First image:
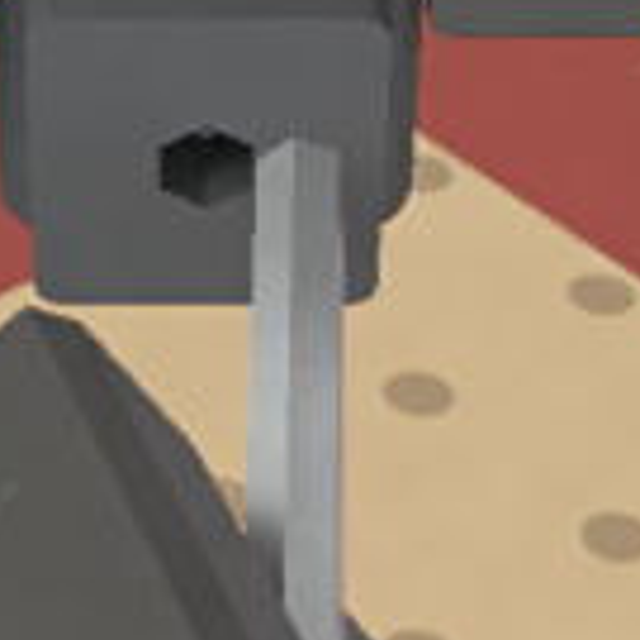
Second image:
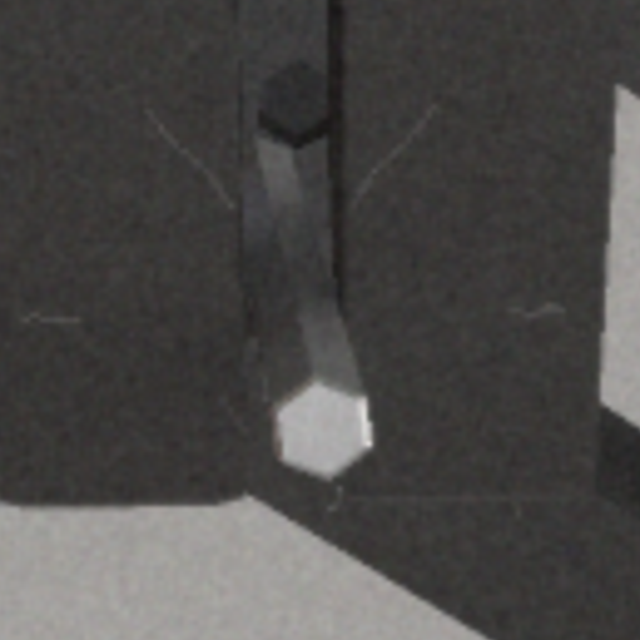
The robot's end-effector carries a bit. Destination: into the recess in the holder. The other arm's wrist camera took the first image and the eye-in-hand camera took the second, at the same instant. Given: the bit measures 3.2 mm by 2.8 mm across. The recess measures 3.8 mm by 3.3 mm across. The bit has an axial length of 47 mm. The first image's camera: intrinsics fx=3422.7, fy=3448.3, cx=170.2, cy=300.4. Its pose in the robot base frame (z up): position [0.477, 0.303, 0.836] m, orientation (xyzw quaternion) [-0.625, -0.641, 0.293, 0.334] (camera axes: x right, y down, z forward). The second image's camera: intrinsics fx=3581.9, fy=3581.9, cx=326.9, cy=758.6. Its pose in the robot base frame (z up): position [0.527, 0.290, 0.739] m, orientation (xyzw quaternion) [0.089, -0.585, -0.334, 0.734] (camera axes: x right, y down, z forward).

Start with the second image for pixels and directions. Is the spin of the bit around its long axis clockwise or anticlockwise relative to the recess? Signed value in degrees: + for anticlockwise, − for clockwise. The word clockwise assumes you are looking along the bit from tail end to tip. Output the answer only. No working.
10
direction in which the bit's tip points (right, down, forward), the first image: [0.04, -0.66, 0.75]
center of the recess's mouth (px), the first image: (206, 167)
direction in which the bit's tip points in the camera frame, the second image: [-0.06, -0.31, 0.95]
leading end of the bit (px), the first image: (301, 170)
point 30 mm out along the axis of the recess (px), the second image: (309, 252)

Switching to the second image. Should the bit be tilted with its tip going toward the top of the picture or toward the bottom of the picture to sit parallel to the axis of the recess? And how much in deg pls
1° up

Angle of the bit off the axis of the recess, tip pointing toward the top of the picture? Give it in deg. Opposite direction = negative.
-1

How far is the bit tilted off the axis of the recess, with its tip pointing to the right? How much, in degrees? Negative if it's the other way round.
-2

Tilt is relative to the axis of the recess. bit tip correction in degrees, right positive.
2
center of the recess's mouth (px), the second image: (298, 105)
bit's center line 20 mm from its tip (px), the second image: (279, 260)
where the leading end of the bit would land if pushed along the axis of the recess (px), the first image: (300, 166)
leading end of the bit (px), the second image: (258, 172)

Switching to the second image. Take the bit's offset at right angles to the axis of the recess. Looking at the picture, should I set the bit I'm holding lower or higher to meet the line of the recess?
higher
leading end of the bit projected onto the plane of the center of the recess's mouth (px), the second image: (258, 171)
